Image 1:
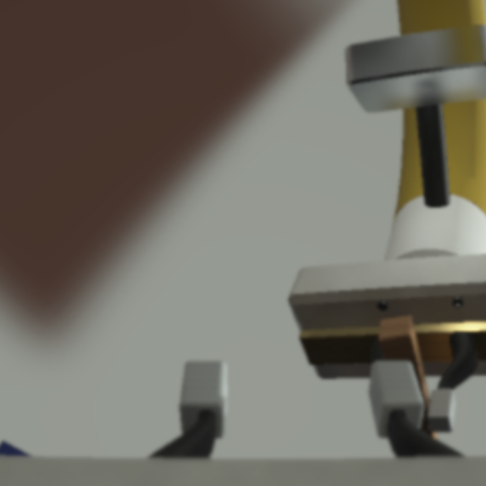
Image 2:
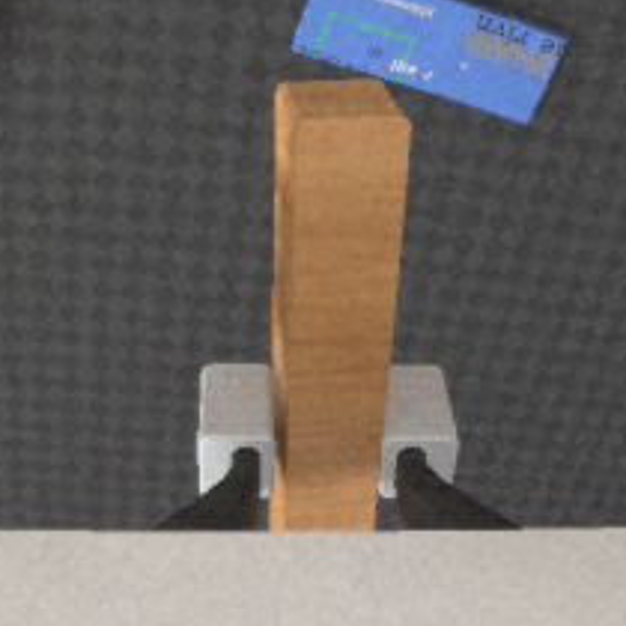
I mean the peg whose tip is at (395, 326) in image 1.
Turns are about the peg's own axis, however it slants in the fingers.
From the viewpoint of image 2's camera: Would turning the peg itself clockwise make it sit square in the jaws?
Yes
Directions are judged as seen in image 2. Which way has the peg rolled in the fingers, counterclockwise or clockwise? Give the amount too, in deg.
8° counterclockwise
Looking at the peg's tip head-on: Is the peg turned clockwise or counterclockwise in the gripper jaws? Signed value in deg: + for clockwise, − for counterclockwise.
-8
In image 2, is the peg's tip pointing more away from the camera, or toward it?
Toward
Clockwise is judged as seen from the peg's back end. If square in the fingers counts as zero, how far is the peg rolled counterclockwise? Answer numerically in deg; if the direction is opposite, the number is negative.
-8
